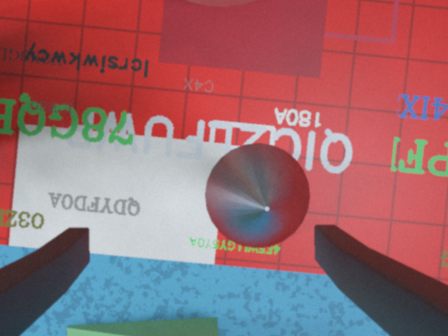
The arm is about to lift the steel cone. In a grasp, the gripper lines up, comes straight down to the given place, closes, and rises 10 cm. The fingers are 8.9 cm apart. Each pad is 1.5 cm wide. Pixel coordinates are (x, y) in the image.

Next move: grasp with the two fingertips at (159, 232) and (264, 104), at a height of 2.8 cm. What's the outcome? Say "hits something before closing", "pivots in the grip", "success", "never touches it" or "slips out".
never touches it
